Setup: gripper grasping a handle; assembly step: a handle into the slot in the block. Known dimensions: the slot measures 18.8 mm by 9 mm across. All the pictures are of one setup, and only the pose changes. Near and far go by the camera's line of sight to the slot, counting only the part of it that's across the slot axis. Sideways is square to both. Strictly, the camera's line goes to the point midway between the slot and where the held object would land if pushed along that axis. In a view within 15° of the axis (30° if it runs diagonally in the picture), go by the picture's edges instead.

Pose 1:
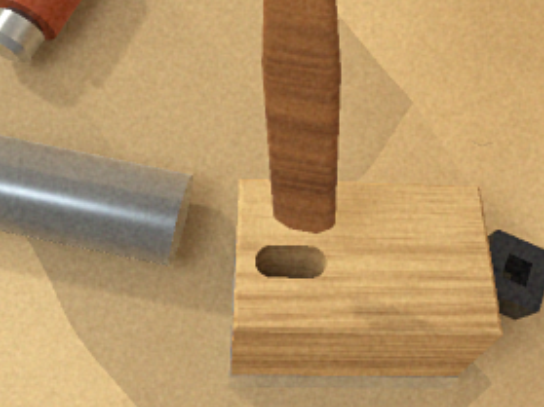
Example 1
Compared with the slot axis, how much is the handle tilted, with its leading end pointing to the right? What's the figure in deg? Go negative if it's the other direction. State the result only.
7
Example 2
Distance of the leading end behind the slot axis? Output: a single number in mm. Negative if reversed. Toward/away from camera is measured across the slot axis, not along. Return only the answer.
1
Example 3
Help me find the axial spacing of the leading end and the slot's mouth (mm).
21

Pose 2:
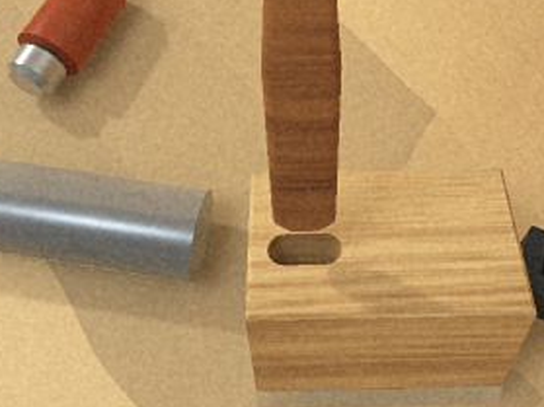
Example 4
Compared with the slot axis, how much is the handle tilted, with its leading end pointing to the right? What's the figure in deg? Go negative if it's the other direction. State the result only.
0
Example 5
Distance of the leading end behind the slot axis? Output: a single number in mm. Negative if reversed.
0
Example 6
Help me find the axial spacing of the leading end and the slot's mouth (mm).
11

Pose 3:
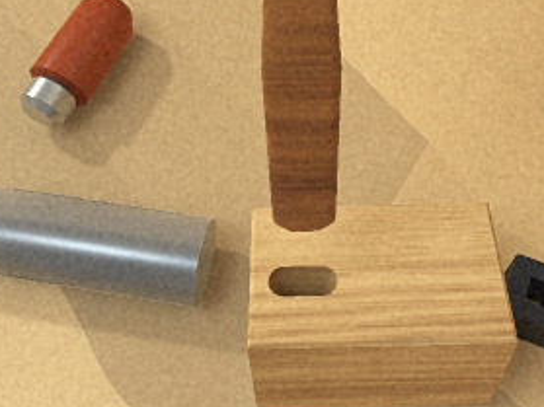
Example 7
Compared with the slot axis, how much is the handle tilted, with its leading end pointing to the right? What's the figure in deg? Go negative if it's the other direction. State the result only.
0
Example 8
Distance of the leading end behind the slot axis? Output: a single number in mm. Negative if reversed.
0
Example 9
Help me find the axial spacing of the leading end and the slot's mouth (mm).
29

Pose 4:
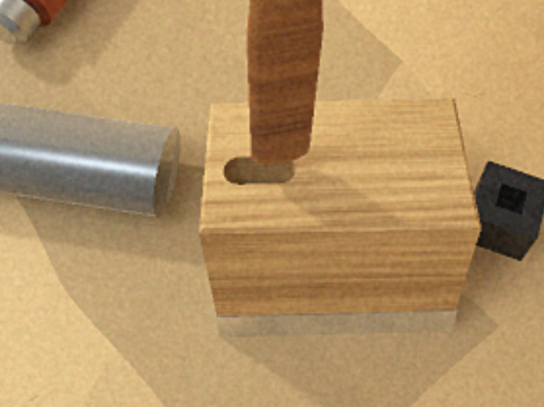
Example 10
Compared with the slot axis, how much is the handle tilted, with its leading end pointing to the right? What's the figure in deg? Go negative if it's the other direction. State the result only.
-2
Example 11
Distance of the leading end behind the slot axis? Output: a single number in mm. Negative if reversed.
0
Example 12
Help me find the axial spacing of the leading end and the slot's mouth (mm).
5

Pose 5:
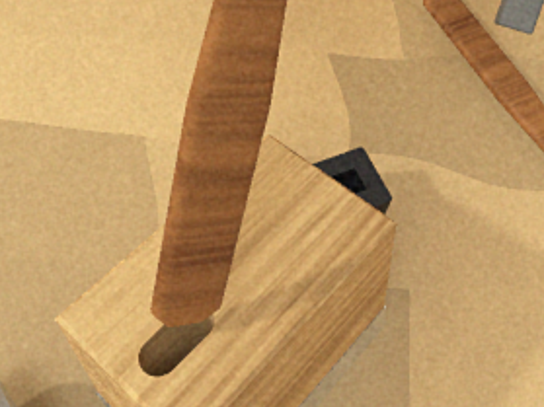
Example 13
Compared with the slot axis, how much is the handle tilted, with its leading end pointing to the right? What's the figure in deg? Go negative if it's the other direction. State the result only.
-19
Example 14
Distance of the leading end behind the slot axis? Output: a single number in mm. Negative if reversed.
0
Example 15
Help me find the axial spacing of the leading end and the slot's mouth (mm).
7

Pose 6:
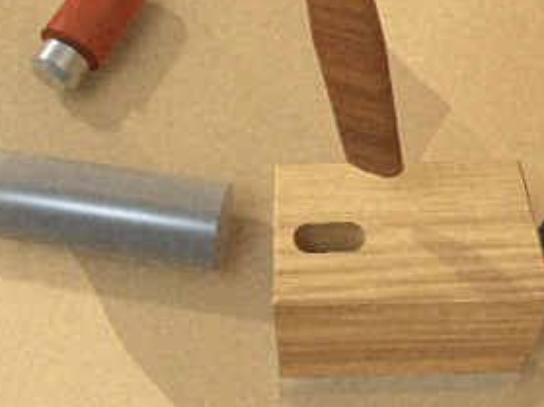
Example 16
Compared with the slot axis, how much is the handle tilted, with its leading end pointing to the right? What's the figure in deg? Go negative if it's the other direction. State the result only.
9
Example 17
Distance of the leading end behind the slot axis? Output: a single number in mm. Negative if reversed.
11
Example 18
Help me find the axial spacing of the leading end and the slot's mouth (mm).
16

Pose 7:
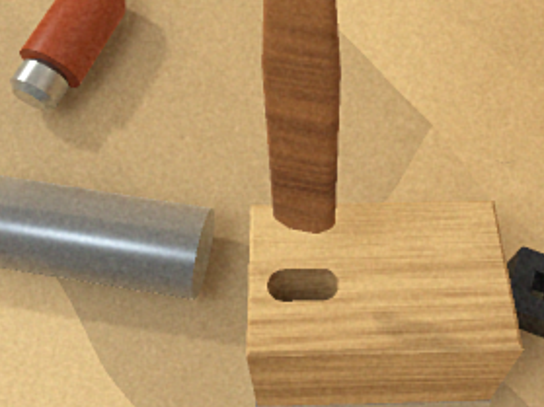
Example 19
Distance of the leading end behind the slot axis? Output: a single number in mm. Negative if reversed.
5
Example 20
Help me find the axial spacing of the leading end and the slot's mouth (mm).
24

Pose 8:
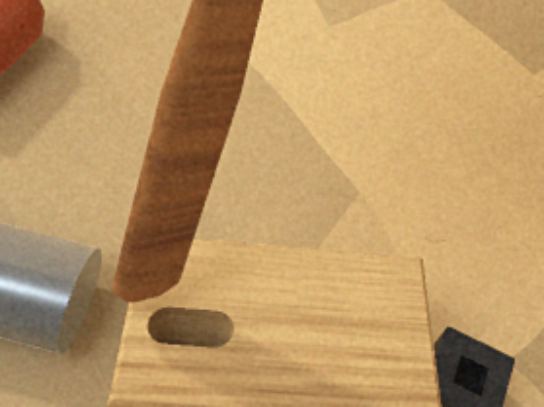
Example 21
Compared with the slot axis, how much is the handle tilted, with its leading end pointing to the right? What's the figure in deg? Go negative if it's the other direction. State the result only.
-11
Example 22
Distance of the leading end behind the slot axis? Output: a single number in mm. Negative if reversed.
4
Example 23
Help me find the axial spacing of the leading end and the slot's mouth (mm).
7
